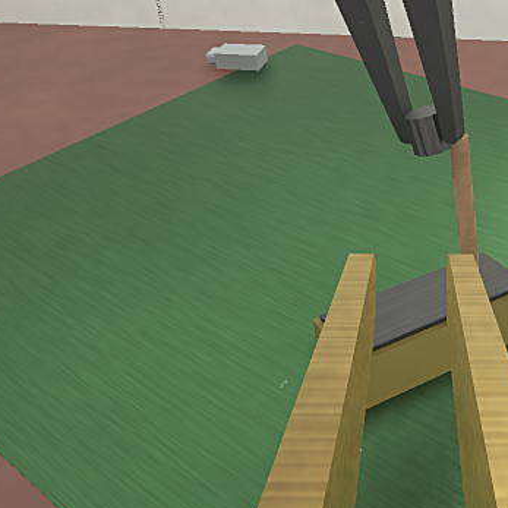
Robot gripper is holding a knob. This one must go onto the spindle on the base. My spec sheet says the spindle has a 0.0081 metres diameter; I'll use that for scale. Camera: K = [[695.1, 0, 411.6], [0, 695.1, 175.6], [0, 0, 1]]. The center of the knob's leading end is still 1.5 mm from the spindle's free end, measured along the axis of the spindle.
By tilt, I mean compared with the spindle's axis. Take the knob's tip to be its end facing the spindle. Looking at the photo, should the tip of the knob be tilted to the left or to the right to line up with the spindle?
To the left.

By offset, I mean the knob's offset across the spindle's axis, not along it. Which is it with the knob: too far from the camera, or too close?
Too close to the camera, 15.1 mm.

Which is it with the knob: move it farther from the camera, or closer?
Move it farther from the camera, 15.1 mm.
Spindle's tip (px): (458, 136)
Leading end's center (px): (434, 148)
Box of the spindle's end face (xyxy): [448, 132, 468, 139]
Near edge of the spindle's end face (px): (458, 139)
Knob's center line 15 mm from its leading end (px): (424, 112)
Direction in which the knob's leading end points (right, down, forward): [0.27, 0.90, 0.34]
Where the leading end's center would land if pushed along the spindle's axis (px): (435, 151)
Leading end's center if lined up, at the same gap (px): (458, 132)
